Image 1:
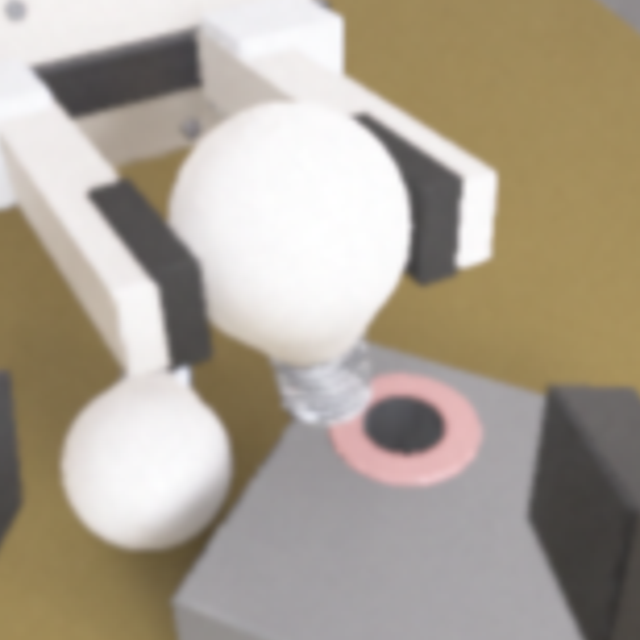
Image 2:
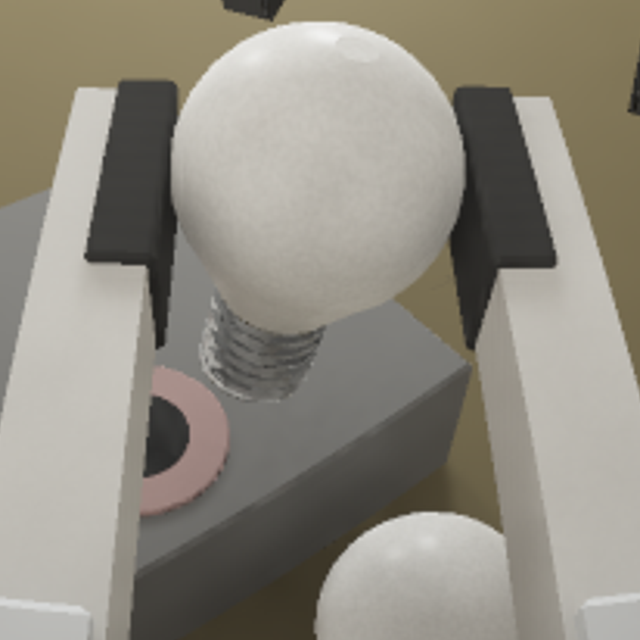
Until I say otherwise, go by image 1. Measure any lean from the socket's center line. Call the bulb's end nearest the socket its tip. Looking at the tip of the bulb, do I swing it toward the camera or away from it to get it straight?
Toward

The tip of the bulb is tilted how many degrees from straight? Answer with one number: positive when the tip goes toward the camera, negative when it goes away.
-5.7°

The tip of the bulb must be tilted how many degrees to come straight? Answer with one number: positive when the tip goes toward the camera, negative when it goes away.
+5.7°

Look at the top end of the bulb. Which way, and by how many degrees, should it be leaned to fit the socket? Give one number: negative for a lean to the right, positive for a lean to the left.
-10.2°

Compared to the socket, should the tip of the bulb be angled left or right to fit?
Left.

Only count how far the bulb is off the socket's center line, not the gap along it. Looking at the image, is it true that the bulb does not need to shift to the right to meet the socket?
No

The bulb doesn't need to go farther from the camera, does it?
Yes, it does.
